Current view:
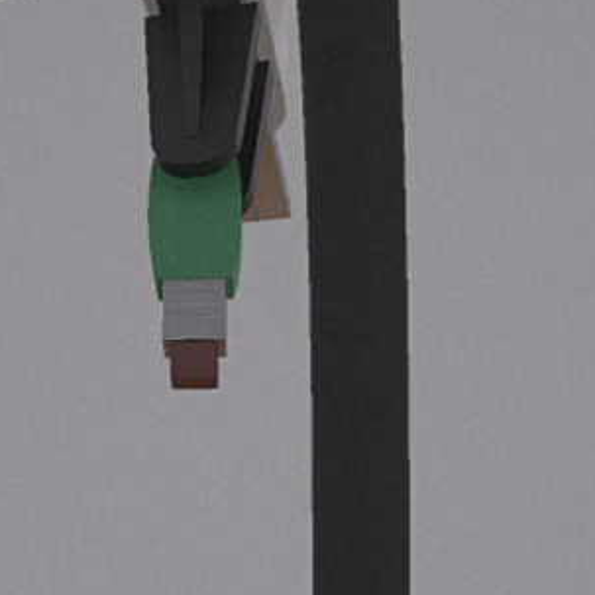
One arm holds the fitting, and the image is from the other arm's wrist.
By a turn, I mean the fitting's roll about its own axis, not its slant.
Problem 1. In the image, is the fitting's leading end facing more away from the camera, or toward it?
toward
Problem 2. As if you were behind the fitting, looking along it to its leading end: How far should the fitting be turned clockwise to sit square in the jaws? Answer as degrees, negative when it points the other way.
9
